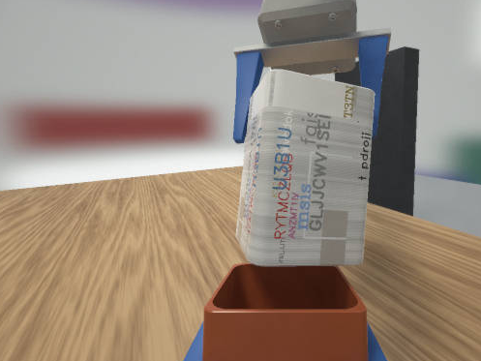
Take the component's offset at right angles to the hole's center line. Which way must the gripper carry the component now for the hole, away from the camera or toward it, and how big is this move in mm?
Toward the camera, 9.0 mm.
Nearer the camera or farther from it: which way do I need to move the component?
Nearer the camera.
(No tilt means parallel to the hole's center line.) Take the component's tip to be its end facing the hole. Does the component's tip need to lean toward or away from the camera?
It needs to lean toward the camera.
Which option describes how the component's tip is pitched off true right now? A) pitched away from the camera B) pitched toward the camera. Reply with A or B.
A
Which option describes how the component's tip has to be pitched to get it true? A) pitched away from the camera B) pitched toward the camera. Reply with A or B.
B
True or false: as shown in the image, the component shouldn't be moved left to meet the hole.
False
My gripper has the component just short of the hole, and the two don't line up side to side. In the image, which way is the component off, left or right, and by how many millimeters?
Right, 3.7 mm
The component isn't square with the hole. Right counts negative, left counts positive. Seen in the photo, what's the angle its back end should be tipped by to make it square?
5.4°
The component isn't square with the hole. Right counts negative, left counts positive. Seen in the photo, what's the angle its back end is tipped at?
-5.4°
